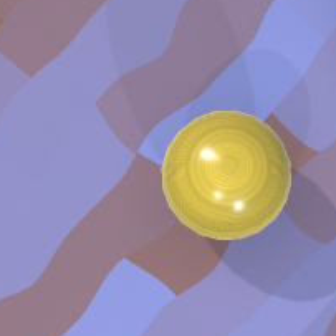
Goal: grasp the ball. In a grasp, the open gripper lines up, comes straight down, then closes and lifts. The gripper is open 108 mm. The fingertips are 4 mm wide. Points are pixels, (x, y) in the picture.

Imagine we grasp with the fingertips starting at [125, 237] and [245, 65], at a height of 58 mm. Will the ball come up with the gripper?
No.
